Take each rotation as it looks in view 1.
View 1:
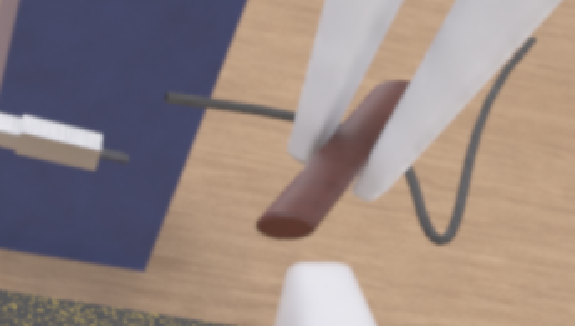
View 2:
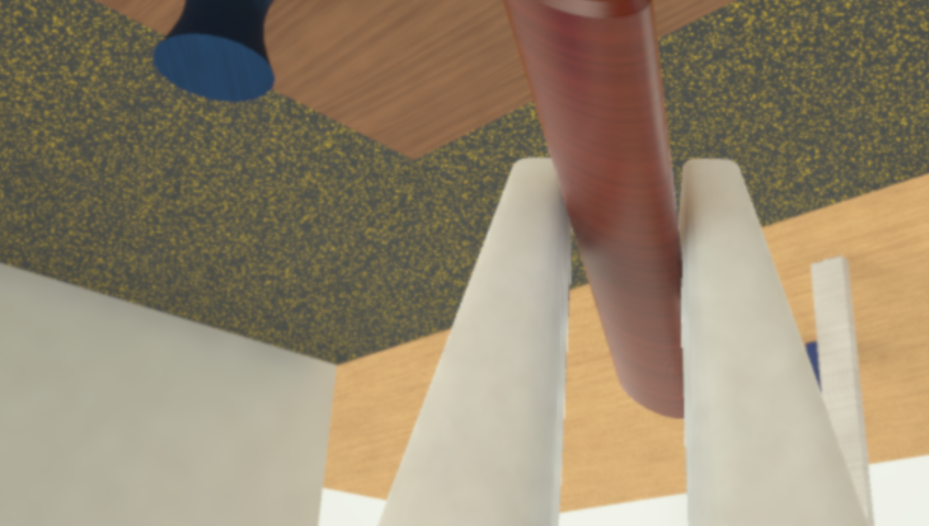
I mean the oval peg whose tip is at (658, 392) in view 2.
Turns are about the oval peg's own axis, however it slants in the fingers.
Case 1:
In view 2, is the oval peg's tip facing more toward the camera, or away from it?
away

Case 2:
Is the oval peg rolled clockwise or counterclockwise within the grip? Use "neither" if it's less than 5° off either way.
counterclockwise
